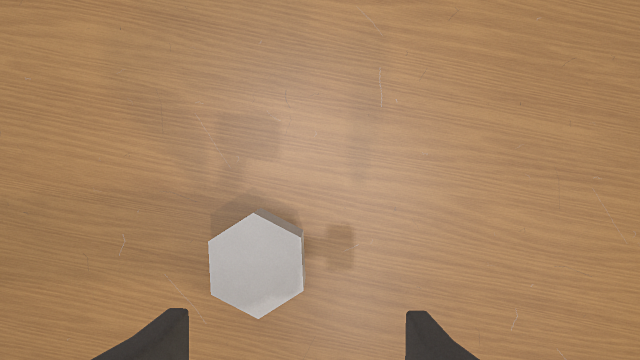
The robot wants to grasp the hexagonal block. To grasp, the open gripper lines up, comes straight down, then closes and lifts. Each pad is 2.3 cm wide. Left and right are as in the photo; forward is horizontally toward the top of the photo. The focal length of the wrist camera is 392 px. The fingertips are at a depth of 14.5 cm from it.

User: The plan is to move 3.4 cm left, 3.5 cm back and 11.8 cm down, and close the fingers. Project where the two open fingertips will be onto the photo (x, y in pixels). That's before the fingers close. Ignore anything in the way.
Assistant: [198, 313] and [317, 314]

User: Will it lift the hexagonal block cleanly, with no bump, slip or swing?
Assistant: No

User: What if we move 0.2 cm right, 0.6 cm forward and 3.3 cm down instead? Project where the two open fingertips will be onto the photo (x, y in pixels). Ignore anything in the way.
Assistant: [217, 293] and [394, 295]

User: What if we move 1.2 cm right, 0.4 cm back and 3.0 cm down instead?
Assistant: [238, 319] and [417, 320]
